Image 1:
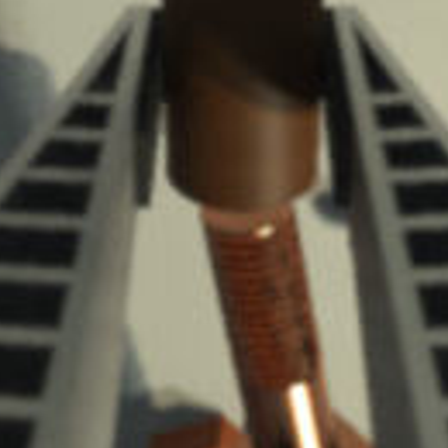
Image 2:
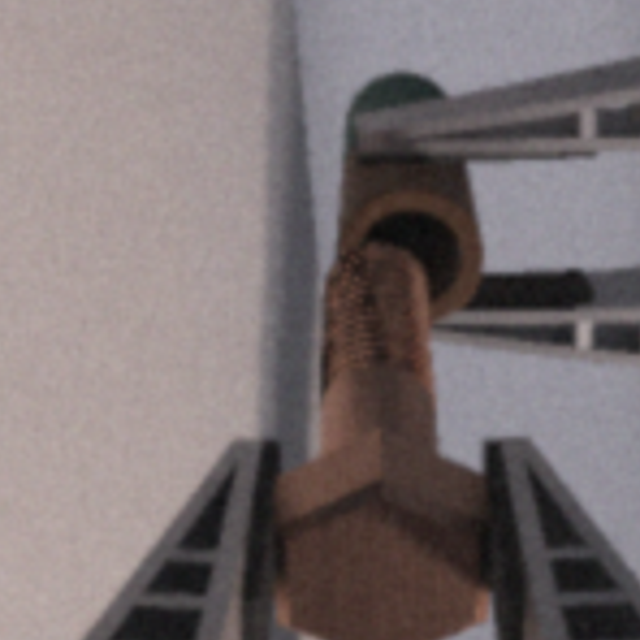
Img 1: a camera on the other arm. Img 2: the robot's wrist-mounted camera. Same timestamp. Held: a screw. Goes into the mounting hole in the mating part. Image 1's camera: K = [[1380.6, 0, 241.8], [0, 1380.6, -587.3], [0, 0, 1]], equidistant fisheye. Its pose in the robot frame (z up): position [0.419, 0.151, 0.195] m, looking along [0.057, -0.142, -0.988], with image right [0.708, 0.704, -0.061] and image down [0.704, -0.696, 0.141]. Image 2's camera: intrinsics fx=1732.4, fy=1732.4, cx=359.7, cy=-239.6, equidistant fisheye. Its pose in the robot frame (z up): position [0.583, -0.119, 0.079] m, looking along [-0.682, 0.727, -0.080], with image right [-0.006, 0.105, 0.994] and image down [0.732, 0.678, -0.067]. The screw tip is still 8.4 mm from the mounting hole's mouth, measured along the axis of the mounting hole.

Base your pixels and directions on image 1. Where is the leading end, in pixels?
(246, 205)

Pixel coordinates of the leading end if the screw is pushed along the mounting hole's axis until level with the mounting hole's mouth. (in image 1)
(246, 151)

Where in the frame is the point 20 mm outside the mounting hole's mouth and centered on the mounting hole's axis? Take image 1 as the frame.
(242, 294)

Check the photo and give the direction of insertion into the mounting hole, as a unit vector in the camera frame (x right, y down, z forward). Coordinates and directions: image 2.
[0.01, -0.03, 1.00]

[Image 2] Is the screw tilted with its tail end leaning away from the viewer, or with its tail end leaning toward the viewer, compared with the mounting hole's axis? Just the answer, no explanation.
away

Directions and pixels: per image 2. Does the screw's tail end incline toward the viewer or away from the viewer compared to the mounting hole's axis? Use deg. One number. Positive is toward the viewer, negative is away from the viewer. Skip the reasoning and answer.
-8.6

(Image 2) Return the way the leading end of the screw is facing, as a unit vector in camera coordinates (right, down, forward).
[-0.01, -0.18, 0.98]

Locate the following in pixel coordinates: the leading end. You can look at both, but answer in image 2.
(374, 285)

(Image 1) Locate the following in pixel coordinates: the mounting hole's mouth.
(242, 171)

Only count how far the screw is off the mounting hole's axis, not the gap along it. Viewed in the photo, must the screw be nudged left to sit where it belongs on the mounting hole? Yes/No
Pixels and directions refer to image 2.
No

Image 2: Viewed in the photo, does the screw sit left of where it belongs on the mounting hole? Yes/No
Yes

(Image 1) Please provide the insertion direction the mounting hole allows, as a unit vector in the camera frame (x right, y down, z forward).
[0.00, -1.00, -0.07]

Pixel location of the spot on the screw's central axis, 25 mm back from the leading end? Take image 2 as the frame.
(377, 398)

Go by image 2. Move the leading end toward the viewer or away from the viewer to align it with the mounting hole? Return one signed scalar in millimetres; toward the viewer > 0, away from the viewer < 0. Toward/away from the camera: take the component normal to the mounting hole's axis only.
0.4

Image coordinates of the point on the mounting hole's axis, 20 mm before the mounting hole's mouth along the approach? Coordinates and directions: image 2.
(413, 316)

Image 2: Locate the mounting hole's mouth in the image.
(409, 258)

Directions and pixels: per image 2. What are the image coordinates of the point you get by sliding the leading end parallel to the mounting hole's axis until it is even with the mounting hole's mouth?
(374, 262)

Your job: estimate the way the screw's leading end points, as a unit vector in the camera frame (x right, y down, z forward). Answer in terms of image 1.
[-0.15, -0.99, -0.06]
